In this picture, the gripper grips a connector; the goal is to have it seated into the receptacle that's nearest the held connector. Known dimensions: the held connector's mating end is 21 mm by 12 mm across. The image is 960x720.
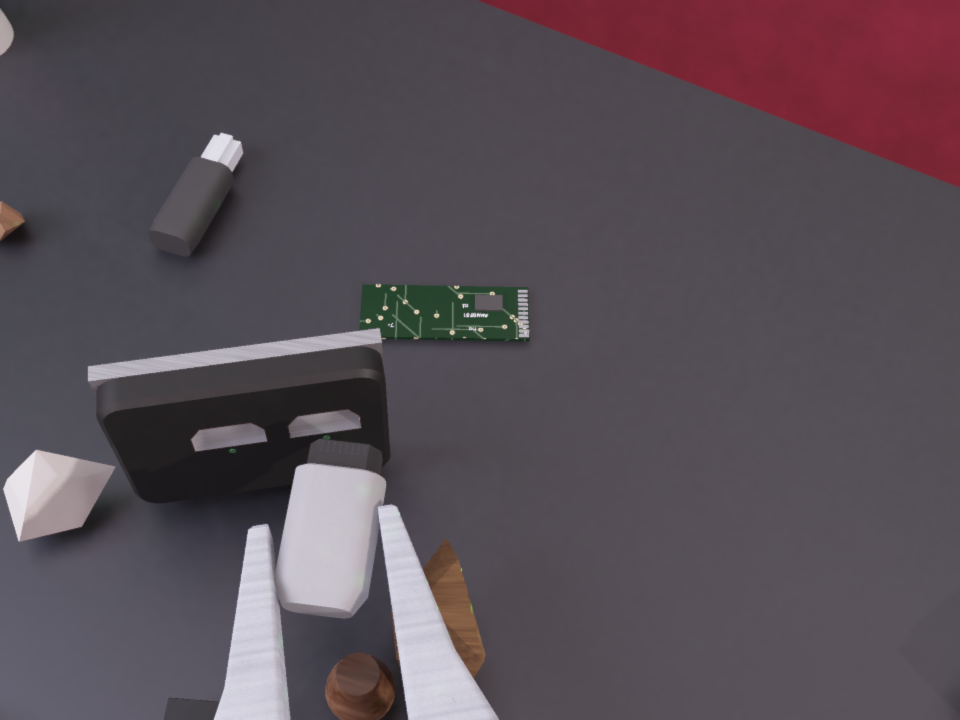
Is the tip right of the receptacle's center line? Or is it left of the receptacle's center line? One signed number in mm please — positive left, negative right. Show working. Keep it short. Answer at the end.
Tip at (346, 448), receptacle at (324, 423)
Gap along the axis ≈ 13.3 mm
Pushed straight in, it lands at (341, 409)
Its miss has a component of 18.4 px right
Scale that way ≈ 3.31 px/mm
Offset = 18.4 / 3.31 = 5.6 mm
So: -5.6
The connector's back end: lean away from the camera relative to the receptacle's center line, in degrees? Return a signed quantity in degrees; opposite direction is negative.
7
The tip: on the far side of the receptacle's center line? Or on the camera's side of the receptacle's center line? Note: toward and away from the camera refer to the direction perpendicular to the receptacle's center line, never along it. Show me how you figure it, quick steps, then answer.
Tip at (346, 448), receptacle at (324, 423)
Gap along the axis ≈ 13.3 mm
Pushed straight in, it lands at (341, 409)
Its miss has a component of 10.8 px towards the camera
Scale that way ≈ 1.61 px/mm
Offset = 10.8 / 1.61 = 6.7 mm
So: camera's side
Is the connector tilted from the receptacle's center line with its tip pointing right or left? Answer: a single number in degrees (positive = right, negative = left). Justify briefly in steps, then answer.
Tip at (346, 448)
30 mm back along its center line: (328, 546)
If it were straight, that would be at (359, 541)
The difference has a component of 30.8 px left
At about 3.56 px/mm, that's 30.8 / 3.56 = 8.7 mm
Its back end leans asin(8.7 / 30) = 17° that way, so its tip points right
So: 17
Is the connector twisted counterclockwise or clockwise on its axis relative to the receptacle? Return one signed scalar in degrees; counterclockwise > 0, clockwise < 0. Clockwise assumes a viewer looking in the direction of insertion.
1
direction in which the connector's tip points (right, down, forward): [0.12, -0.89, 0.43]
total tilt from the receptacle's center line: 18°
